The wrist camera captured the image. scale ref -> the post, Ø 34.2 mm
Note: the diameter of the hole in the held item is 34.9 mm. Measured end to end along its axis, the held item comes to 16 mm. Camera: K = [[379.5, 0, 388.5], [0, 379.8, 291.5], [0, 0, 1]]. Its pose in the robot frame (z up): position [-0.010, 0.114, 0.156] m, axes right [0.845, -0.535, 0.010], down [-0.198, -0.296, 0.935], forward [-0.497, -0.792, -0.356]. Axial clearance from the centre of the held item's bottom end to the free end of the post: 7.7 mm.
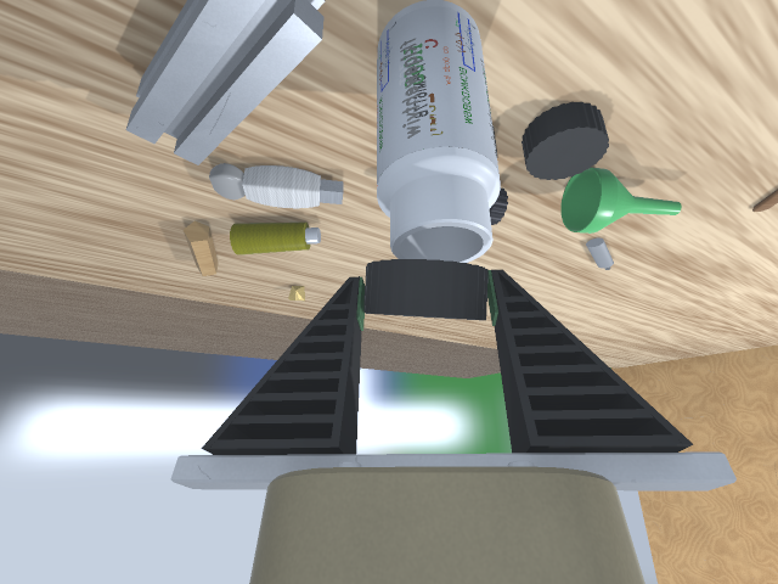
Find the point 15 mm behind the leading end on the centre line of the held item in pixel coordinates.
(424, 314)

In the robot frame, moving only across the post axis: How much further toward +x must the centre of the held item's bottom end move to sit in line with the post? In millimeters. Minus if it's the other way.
4.4

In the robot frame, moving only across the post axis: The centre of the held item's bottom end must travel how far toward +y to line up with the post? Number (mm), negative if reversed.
-2.8

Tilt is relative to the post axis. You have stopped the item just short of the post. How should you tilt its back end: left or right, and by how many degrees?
Right, 6°

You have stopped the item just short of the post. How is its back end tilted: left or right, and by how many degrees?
Left, 6°

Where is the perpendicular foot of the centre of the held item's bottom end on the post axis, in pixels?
(442, 268)

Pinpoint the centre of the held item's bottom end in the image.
(426, 268)

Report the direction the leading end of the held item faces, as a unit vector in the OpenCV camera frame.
[0.06, -1.00, 0.07]

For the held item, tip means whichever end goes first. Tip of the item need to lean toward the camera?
No

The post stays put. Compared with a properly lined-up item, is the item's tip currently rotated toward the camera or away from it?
The tip is rotated 16° toward the camera.

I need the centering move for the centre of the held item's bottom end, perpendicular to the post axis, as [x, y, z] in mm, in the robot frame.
[4.4, -2.8, 0.0]

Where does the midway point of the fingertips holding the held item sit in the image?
(424, 280)

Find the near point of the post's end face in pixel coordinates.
(440, 222)

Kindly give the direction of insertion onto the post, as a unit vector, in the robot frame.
[0.00, 0.00, -1.00]

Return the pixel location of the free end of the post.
(440, 247)
